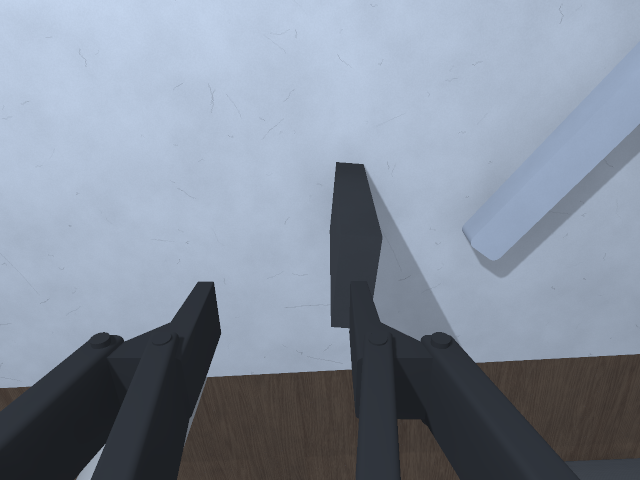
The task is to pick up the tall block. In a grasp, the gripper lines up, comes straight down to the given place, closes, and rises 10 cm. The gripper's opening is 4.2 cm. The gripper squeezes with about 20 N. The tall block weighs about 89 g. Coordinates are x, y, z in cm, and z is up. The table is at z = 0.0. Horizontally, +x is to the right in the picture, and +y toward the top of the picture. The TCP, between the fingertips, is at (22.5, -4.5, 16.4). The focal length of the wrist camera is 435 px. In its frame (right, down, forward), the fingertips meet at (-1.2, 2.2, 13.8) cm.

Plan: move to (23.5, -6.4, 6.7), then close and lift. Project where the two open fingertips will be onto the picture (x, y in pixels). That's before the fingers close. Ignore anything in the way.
(281, 231) and (359, 231)

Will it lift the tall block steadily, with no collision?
No
